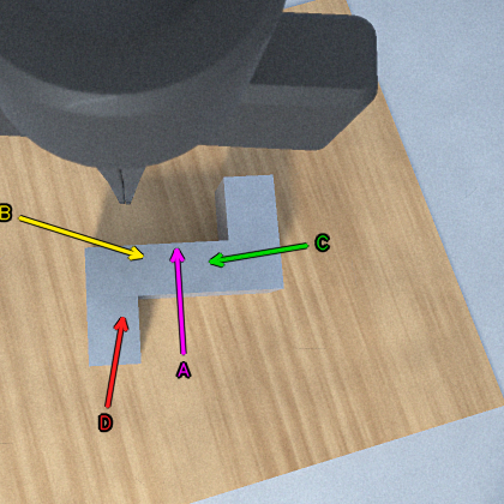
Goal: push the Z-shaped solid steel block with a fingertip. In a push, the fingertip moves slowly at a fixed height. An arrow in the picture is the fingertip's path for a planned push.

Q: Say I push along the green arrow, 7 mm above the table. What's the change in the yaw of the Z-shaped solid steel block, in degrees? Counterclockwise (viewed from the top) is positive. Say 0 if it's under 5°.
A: 0
